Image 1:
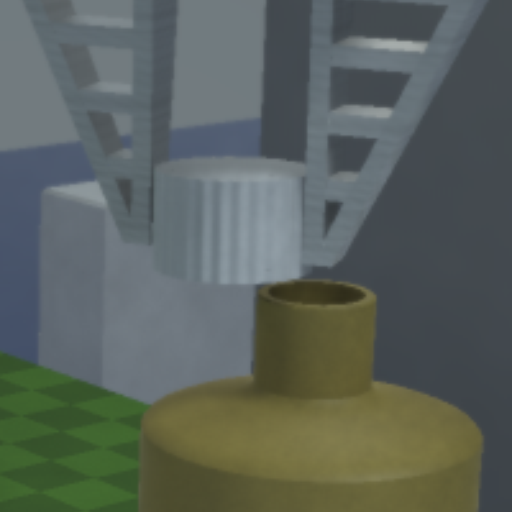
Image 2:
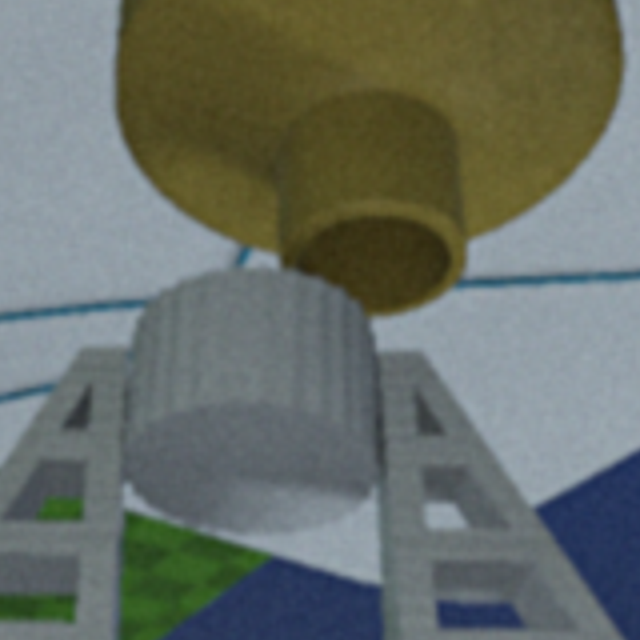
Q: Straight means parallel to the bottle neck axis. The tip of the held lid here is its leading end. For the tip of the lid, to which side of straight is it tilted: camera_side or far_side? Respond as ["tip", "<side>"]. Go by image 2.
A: ["tip", "far_side"]

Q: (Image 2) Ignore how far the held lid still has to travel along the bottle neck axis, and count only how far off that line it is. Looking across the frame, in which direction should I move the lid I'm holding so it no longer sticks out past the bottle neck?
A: To the right.

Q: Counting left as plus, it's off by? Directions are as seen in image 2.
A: 13 mm

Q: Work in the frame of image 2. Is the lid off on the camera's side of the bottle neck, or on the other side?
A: the other side

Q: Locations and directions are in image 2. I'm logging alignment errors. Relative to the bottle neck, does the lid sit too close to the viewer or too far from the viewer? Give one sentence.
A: It sits too far from the viewer.
